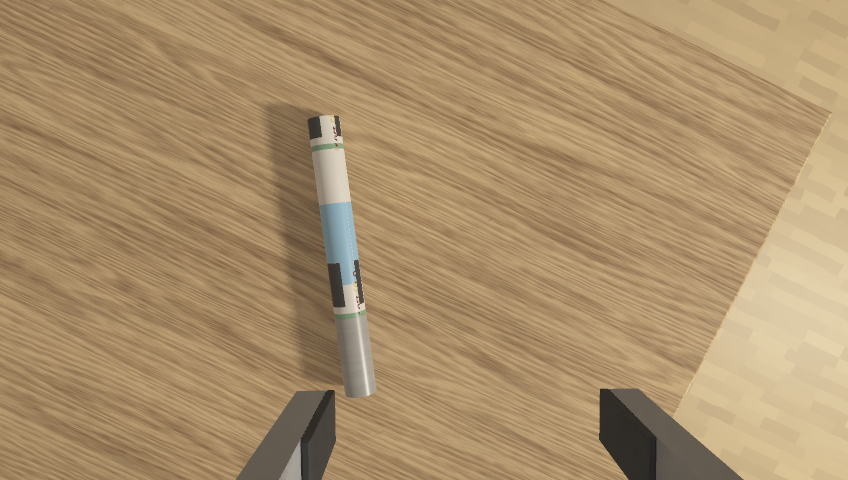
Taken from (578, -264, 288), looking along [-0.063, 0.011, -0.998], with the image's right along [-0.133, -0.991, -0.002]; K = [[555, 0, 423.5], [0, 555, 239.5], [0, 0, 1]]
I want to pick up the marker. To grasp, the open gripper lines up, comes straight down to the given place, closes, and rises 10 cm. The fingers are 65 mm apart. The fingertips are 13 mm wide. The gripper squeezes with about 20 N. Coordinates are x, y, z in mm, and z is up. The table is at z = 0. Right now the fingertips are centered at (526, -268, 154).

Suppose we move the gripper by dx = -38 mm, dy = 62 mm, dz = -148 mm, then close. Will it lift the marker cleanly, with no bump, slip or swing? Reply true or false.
true

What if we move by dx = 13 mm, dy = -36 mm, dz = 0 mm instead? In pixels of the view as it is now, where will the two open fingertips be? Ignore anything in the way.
(474, 343) and (740, 341)

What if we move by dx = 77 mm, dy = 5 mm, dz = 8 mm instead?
(259, 100) and (550, 98)
